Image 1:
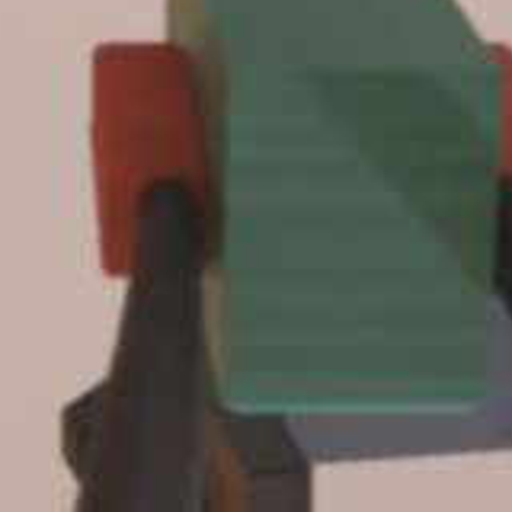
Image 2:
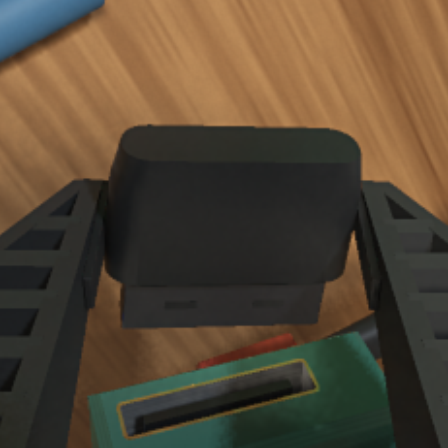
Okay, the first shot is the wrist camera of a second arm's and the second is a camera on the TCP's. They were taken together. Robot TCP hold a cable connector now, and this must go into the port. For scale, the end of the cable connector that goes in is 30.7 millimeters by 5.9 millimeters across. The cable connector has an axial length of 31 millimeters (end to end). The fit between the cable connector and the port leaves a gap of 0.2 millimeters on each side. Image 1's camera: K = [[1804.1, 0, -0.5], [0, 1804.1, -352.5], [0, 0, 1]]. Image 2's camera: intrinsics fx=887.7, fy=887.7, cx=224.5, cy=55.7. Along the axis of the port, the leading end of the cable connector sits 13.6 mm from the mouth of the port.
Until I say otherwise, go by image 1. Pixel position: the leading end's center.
(229, 384)
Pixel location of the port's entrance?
(274, 239)
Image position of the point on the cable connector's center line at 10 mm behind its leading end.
(229, 491)
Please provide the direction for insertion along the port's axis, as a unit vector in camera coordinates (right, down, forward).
[0.00, -0.98, -0.17]
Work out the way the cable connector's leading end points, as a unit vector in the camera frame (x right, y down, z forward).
[-0.01, -1.00, -0.06]
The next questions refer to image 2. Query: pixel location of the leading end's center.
(218, 314)
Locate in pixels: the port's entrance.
(219, 397)
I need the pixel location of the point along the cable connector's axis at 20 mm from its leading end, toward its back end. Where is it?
(233, 209)
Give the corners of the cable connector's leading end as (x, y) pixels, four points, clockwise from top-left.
(119, 303), (308, 299), (317, 325), (121, 330)
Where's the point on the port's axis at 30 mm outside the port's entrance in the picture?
(219, 247)
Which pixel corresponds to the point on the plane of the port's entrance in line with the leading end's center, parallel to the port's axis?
(218, 377)
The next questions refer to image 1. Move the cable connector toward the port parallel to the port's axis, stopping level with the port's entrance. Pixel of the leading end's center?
(232, 245)
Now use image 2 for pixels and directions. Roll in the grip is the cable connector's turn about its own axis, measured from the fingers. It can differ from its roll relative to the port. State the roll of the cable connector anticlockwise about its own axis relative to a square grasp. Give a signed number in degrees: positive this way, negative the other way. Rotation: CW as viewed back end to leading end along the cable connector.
9
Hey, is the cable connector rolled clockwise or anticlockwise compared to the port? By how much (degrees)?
9° clockwise
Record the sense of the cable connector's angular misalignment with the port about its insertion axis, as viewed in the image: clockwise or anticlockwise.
clockwise
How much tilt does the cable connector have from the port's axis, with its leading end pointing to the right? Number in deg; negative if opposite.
-6
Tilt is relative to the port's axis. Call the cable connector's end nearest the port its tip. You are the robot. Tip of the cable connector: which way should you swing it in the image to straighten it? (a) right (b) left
a
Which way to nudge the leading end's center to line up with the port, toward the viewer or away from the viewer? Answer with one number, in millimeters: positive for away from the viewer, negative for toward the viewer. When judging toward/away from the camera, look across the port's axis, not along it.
-4
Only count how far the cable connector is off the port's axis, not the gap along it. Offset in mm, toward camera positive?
-4 mm
